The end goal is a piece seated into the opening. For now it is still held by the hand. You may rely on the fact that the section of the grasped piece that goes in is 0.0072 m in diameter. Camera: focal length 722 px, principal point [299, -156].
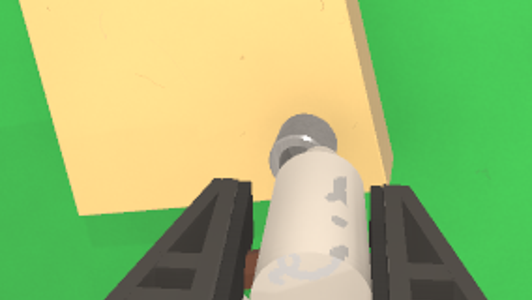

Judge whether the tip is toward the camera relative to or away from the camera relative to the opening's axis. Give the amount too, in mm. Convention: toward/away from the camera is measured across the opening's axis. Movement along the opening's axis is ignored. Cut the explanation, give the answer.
Toward, 3 mm

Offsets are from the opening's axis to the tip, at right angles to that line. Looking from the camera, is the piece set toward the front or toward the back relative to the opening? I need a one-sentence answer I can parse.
It is set toward the front.

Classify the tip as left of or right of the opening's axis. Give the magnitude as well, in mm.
Right, 3 mm

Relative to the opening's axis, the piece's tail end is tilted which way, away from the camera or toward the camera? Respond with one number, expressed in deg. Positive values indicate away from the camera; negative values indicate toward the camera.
3

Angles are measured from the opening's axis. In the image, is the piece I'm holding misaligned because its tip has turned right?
No

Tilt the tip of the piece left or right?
Right
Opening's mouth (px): [299, 165]
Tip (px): [320, 162]
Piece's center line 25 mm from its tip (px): [313, 280]
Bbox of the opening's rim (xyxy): [278, 145, 319, 184]
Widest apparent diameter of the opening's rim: 43 px
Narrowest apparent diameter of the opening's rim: 37 px
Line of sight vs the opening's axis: 35°
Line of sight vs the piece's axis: 38°
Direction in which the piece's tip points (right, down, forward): [0.07, -0.25, 0.97]
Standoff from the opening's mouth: 1 mm
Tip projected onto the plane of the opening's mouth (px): [321, 160]
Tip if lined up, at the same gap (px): [298, 167]
